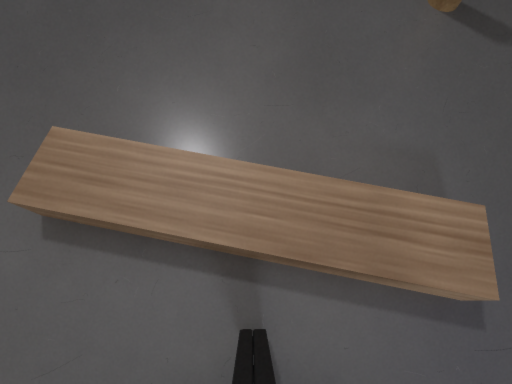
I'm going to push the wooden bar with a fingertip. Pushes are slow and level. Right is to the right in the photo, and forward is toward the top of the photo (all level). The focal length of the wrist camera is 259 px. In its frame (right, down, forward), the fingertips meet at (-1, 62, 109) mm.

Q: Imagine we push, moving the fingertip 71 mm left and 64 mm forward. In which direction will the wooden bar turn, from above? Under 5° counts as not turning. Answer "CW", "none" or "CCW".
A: CW

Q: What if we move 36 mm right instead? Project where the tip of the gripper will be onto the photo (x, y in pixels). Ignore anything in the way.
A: (338, 338)

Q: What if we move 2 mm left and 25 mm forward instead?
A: (248, 276)
